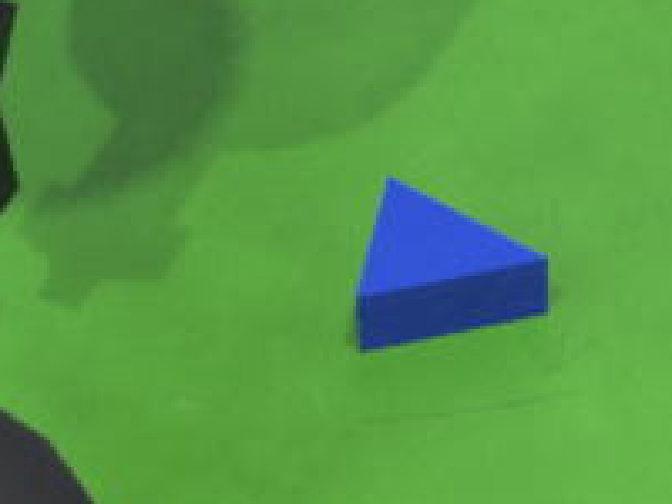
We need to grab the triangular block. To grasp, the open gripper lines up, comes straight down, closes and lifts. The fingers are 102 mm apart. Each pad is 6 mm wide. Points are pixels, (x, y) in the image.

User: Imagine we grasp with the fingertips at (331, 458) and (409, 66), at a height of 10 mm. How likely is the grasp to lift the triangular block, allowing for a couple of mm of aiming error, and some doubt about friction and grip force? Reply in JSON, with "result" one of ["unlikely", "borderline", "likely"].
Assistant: {"result": "borderline"}
